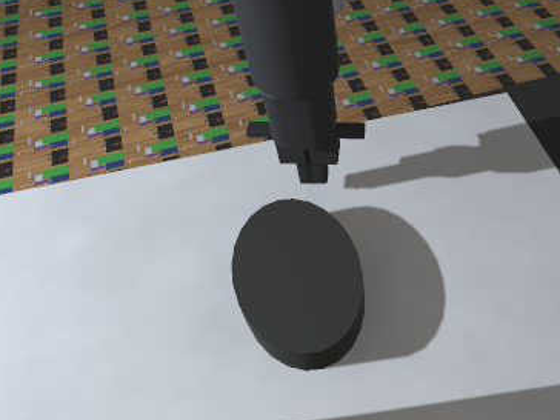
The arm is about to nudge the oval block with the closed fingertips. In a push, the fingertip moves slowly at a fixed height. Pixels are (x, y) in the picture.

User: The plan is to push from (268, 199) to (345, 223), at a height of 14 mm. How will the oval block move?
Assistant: It slides, and turns clockwise by about 35° (seen from above).
